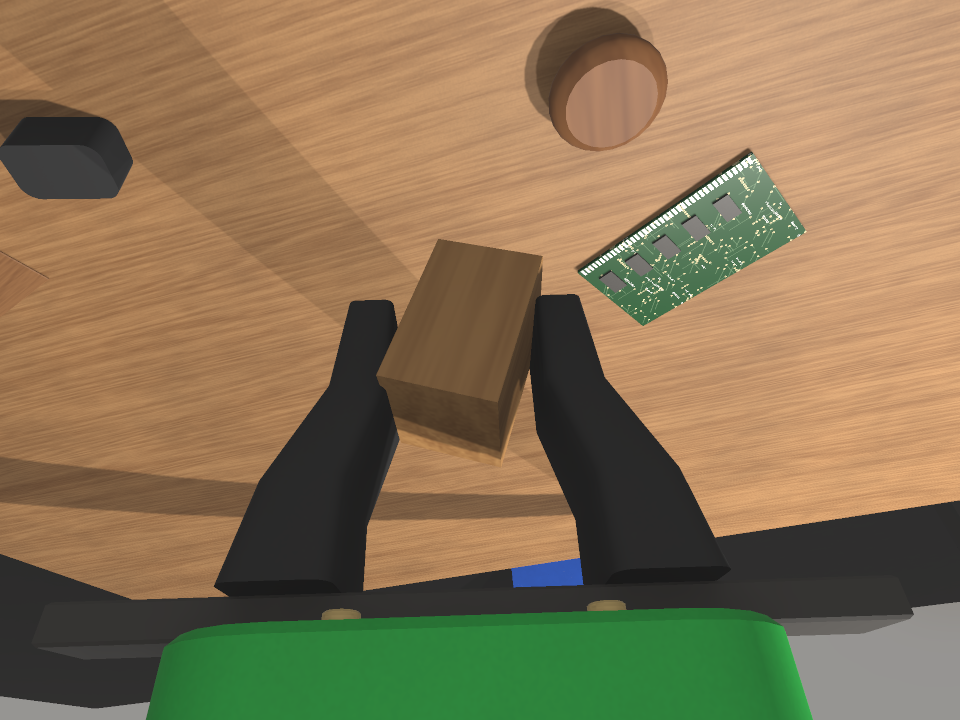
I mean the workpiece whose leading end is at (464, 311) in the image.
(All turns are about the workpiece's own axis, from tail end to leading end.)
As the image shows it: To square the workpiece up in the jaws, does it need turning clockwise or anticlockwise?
anticlockwise
